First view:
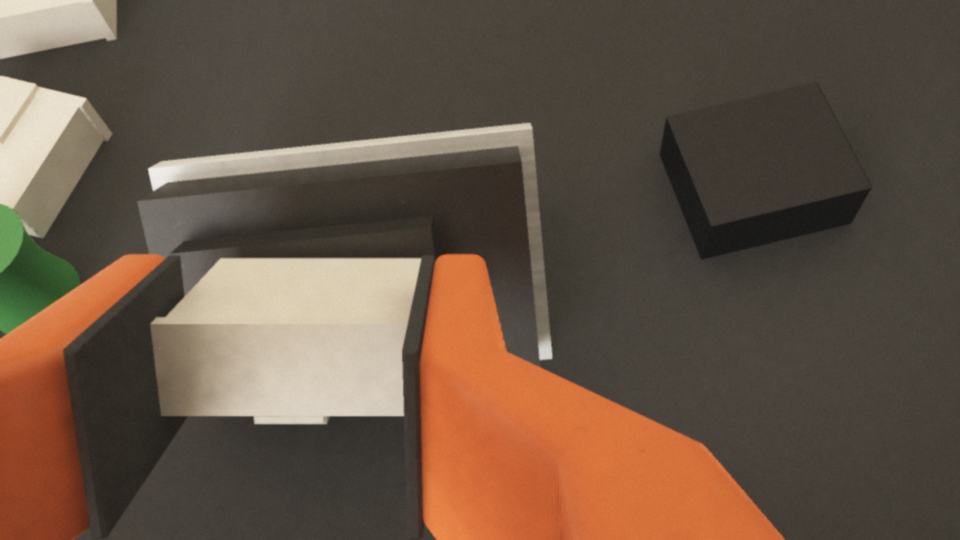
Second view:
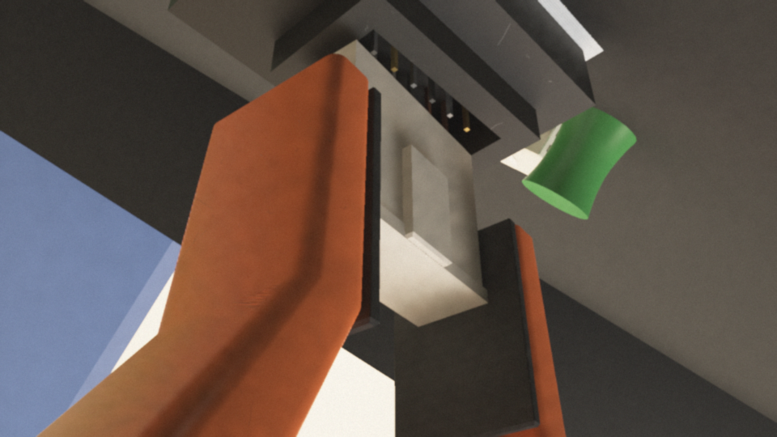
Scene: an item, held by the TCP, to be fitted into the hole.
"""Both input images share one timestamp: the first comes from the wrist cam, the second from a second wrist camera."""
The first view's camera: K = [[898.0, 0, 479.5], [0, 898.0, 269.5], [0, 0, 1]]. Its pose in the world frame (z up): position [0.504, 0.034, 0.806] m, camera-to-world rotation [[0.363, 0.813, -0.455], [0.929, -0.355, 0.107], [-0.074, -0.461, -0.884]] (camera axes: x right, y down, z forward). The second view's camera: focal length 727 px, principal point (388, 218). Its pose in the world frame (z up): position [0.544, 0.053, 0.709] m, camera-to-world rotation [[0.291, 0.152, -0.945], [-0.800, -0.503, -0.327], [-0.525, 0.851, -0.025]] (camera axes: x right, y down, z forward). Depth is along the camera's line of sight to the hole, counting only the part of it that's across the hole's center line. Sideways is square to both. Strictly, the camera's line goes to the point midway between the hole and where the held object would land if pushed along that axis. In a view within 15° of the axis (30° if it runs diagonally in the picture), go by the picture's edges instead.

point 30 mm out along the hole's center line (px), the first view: (263, 398)
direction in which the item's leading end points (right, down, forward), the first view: [0.00, -0.31, 0.95]
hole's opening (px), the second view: (412, 107)
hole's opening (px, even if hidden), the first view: (311, 307)
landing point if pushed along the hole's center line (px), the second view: (388, 106)
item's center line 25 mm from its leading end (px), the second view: (387, 261)
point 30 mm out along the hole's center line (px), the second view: (416, 281)

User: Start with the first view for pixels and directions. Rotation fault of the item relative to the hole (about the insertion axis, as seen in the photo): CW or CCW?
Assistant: CW

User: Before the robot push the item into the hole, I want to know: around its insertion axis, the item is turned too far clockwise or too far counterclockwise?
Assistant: Too far clockwise
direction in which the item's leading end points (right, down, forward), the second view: [0.00, -0.81, 0.59]
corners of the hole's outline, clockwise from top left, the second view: (314, 73), (373, 29), (501, 138), (444, 170)
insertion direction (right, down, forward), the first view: [0.00, -0.31, 0.95]
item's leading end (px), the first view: (324, 294)

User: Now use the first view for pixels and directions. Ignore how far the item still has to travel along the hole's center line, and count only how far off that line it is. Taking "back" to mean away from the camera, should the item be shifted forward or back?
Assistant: back
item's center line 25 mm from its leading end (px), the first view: (288, 367)
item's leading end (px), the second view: (388, 117)
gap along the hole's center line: 2.3 mm
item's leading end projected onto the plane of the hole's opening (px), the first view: (326, 289)
